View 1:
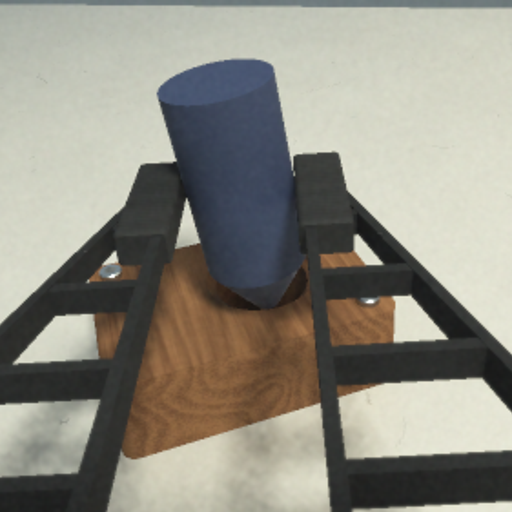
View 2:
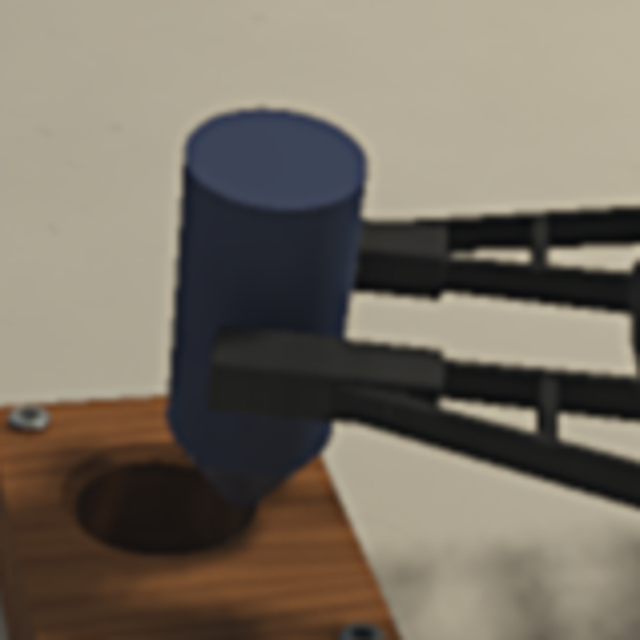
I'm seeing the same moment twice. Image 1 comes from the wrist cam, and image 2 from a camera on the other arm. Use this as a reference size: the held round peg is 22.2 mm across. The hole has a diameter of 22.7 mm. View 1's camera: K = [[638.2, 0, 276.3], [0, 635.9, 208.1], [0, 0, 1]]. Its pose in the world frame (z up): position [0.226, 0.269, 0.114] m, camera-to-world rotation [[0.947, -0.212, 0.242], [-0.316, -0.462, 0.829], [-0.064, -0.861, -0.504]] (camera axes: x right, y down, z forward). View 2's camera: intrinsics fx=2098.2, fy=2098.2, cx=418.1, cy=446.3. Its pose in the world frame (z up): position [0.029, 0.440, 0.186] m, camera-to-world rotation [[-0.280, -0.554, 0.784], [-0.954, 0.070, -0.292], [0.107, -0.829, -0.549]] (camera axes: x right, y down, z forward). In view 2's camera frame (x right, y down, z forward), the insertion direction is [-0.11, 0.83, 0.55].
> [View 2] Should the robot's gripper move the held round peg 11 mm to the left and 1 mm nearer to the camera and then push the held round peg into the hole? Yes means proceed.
No. Swing the held round peg's back end 6° further from the camera, pivoting on its tip. Then make that move, and slide it straight in.
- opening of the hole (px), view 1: (261, 275)
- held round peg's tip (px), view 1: (268, 301)
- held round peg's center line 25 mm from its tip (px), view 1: (246, 210)
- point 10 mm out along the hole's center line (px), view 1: (257, 241)
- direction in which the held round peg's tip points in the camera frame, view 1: [0.17, 0.84, 0.52]
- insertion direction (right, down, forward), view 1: [0.06, 0.86, 0.50]
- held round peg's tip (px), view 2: (242, 495)
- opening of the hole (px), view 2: (159, 496)
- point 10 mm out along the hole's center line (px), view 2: (162, 435)
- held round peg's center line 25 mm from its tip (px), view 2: (257, 349)
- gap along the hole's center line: 0 mm
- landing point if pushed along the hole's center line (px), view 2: (242, 497)
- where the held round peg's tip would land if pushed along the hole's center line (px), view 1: (268, 303)
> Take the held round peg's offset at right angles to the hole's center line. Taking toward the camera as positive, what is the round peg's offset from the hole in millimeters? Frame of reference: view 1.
11 mm
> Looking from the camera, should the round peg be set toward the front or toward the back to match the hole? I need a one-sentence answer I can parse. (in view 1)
It should be set toward the back.
